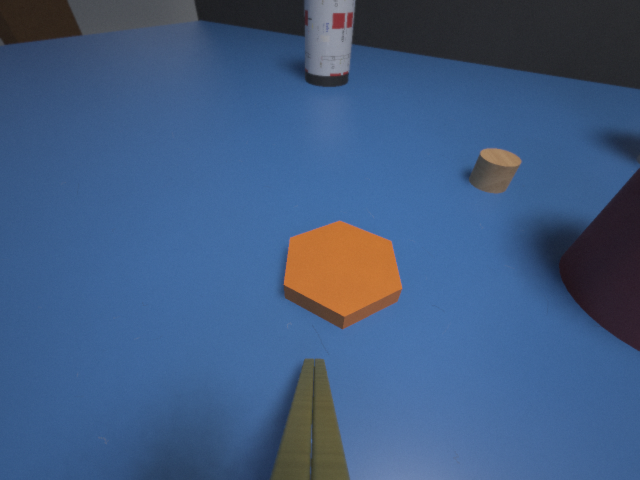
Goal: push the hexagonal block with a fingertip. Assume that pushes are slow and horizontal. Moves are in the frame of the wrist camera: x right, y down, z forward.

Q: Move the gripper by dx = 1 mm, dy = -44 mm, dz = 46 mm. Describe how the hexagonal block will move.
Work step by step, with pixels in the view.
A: The push goes from (314, 364) to (318, 258).
In the view, it goes mostly up.
The center of mass is at (341, 268).
The push's line passes left of the center of mass.
Pushing up, left of the center of mass, turns it clockwise.
Answer: It slides, and turns clockwise by about 25° (seen from above).
